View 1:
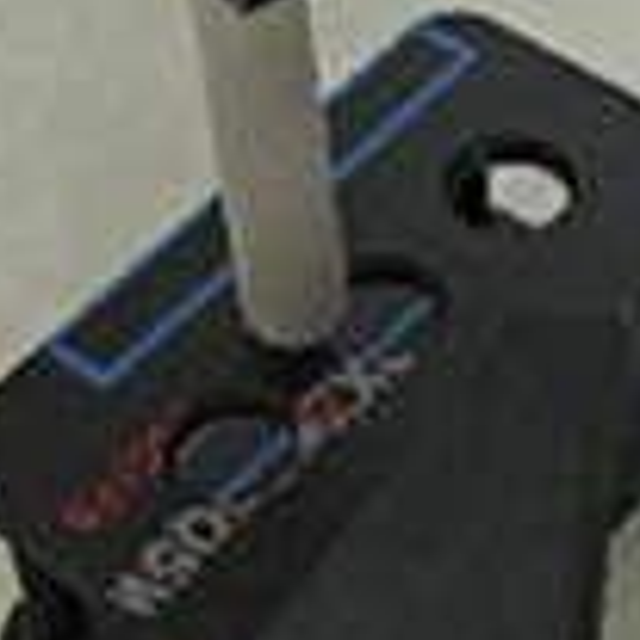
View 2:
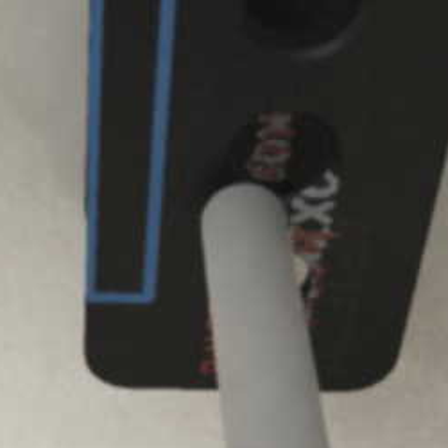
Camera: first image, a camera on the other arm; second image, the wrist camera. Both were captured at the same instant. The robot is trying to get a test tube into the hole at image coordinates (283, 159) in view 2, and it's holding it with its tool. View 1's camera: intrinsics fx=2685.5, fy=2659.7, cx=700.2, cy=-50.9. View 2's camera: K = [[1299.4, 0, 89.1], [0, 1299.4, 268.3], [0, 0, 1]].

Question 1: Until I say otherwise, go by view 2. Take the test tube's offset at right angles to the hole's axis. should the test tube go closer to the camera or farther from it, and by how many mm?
closer to the camera, 4.5 mm

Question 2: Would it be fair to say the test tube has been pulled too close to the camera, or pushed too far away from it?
pushed

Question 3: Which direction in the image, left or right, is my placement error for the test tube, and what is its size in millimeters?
Left, 5.1 mm

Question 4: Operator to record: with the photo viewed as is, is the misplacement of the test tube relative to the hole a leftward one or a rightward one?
Leftward

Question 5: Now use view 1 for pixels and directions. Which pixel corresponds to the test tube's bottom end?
(296, 309)

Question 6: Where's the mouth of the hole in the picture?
(377, 306)

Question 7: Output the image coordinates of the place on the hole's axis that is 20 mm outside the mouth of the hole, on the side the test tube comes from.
(358, 148)

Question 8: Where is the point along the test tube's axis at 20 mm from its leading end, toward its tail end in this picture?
(271, 149)

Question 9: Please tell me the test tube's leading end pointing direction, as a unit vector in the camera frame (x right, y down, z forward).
[0.00, 0.73, 0.68]

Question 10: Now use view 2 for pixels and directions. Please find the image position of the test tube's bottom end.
(242, 214)

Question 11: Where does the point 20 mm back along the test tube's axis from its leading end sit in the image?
(261, 345)

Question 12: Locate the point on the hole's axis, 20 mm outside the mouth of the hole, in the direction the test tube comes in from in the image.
(308, 284)

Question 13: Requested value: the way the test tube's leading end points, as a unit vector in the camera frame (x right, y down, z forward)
[0.00, -0.64, 0.77]

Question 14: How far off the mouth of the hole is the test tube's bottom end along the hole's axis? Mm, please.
2.3 mm

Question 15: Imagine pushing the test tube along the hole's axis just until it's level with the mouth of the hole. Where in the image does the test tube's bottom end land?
(240, 201)

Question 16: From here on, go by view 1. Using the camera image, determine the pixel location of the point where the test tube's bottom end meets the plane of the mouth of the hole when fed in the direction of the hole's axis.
(299, 326)

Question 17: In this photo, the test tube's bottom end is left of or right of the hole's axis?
Left
